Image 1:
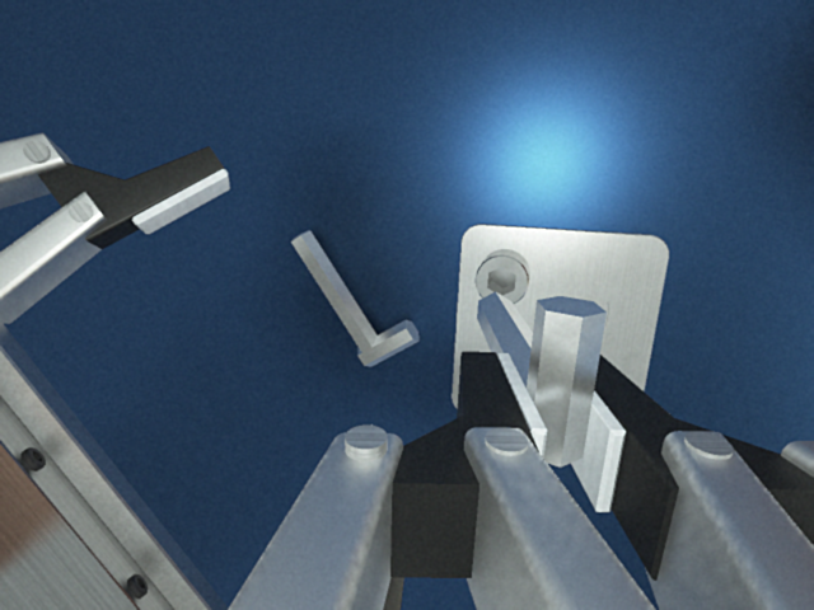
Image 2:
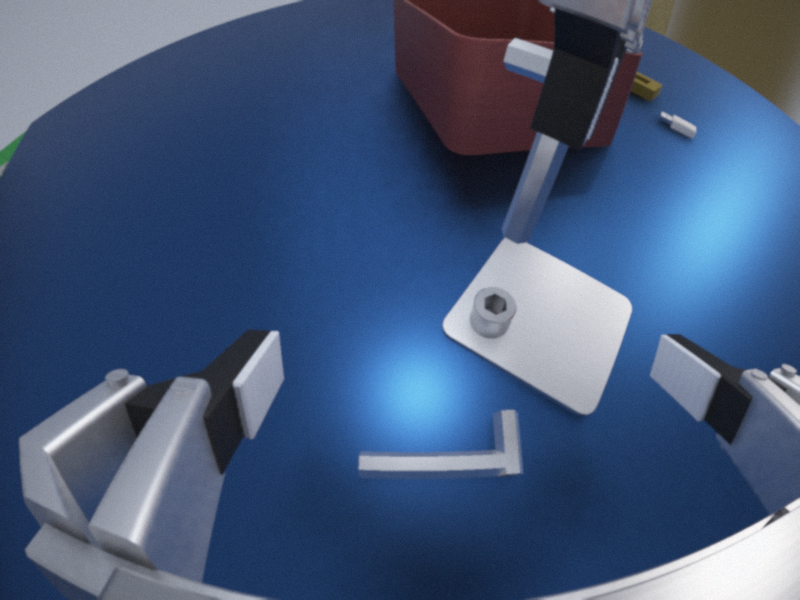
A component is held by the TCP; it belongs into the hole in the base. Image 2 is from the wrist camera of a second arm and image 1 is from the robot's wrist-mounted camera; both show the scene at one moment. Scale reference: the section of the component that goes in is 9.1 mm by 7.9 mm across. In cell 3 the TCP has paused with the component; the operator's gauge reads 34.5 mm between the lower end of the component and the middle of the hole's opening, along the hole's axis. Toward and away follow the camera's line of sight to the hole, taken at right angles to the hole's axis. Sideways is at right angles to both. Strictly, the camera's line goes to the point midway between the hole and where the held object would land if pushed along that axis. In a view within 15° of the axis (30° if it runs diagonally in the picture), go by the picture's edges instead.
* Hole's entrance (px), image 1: (501, 281)
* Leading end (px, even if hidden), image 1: (493, 309)
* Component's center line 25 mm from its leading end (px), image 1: (516, 351)
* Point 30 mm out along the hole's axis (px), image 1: (491, 308)
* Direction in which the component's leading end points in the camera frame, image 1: [-0.01, -0.31, 0.95]
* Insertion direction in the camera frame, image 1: [0.26, -0.27, 0.93]
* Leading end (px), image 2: (514, 236)
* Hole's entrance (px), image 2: (495, 304)
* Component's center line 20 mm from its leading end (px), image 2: (537, 178)
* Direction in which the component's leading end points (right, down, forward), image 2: [-0.17, 0.71, 0.69]
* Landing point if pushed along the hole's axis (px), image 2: (493, 300)
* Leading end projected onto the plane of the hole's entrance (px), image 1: (504, 278)
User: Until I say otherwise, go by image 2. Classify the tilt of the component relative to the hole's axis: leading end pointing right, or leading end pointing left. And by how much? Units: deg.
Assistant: 5 deg left
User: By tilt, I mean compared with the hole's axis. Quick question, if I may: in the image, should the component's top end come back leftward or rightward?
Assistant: It should come back 5° leftward.
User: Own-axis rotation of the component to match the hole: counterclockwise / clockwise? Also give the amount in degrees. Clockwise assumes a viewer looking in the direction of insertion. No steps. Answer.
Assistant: 0 deg
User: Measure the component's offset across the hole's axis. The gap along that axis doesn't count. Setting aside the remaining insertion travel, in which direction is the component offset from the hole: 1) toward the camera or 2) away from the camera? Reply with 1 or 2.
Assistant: 2
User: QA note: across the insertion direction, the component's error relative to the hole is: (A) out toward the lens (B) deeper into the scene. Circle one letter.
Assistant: B
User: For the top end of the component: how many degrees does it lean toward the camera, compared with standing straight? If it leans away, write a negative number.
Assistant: -15°
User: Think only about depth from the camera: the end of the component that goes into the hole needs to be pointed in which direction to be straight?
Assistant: Away from the camera
